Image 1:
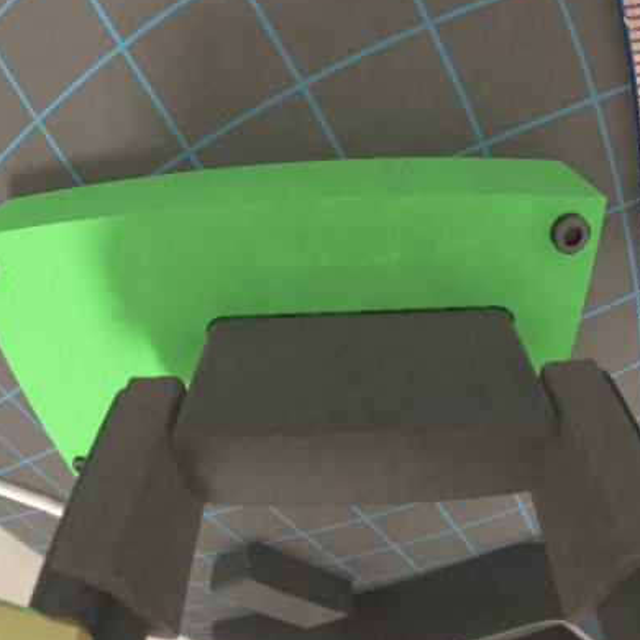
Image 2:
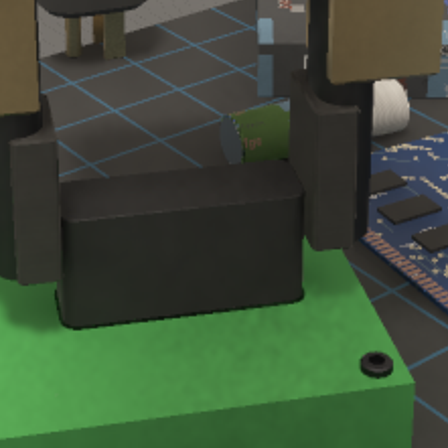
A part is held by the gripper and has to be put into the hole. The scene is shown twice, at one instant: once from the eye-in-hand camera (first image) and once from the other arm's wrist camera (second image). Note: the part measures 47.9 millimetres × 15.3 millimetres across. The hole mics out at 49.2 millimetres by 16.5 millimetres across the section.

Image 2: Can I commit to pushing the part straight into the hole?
Yes. It's lined up and straight, so slide it straight in.
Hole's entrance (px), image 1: (361, 353)
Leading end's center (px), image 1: (361, 354)
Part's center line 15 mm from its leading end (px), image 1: (364, 423)
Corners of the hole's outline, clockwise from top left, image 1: (201, 316), (518, 304), (502, 383), (223, 394)
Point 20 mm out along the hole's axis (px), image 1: (365, 451)
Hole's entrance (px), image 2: (179, 293)
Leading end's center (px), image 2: (179, 292)
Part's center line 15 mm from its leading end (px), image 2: (178, 227)
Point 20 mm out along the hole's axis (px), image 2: (178, 205)
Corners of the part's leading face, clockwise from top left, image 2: (55, 285), (285, 258), (305, 299), (64, 329)
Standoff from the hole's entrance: 0 mm
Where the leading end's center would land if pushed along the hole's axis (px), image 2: (179, 293)
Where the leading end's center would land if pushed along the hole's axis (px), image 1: (361, 353)
